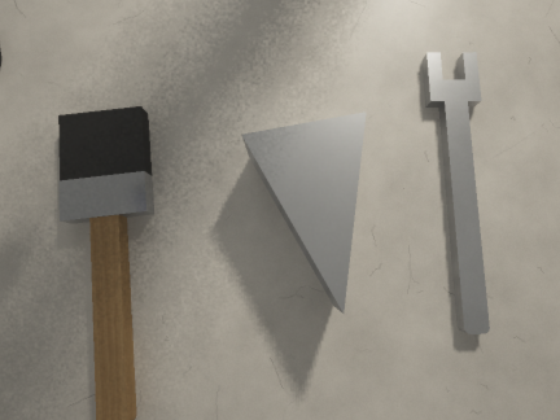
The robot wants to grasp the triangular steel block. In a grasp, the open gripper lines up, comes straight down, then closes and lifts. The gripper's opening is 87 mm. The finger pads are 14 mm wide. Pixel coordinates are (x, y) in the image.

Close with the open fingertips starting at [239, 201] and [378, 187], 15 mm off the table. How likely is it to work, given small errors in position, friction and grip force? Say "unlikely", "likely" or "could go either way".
could go either way
